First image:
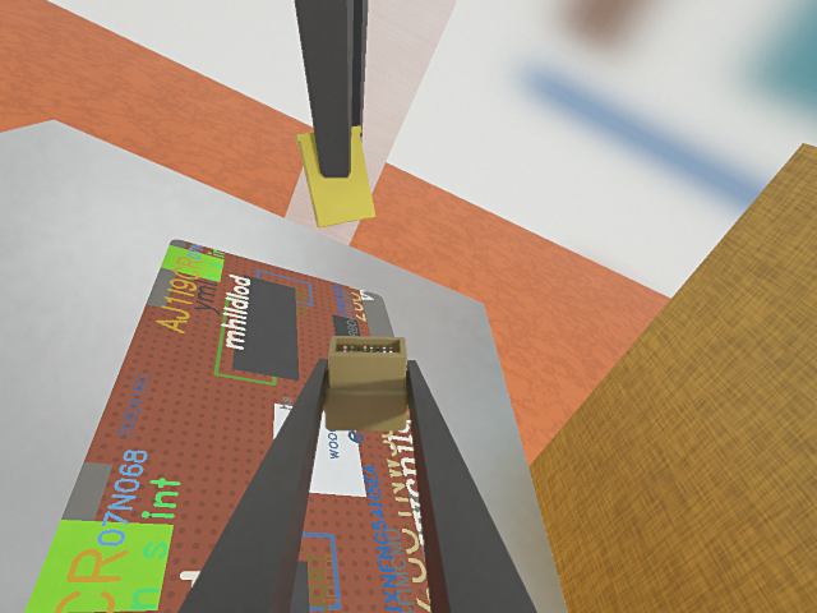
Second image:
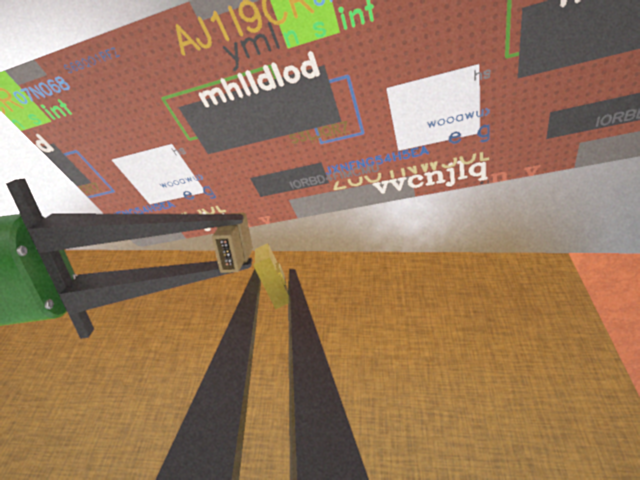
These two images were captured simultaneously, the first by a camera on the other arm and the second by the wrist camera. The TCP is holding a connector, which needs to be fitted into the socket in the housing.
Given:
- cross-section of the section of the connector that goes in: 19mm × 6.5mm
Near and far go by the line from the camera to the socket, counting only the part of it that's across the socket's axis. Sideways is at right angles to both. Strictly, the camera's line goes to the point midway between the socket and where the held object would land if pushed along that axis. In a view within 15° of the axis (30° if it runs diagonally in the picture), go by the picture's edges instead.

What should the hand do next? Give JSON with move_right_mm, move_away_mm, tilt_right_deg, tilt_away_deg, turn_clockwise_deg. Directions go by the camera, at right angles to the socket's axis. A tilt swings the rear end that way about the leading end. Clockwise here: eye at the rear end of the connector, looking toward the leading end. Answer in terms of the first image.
{"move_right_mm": 7.5, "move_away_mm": -32.3, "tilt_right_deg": 12, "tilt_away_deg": -15, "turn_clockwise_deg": 17}

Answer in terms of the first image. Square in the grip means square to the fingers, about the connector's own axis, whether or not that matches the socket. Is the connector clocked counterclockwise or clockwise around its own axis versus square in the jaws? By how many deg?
counterclockwise, 27°
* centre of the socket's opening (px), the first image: (368, 345)
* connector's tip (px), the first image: (346, 222)
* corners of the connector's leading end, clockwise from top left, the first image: (317, 227), (370, 216), (375, 216), (320, 228)
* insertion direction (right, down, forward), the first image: [-0.07, 0.88, 0.48]
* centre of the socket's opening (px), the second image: (225, 254)
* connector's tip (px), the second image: (270, 263)
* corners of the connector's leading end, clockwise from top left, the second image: (255, 248), (267, 242), (284, 278), (272, 284)
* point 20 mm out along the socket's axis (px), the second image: (213, 273)
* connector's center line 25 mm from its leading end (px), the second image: (272, 280)
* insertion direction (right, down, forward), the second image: [0.06, -0.44, 0.90]
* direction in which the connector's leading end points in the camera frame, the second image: [-0.18, -0.20, 0.96]
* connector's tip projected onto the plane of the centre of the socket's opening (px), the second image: (280, 237)
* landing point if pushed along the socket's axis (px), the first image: (346, 295)

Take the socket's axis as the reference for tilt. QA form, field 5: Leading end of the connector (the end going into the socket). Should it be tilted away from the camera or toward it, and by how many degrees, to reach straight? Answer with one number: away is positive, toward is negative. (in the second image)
-19°

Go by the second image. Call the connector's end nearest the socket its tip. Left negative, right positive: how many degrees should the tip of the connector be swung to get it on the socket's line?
5°

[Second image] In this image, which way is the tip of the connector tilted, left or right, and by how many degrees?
Left, 5 degrees
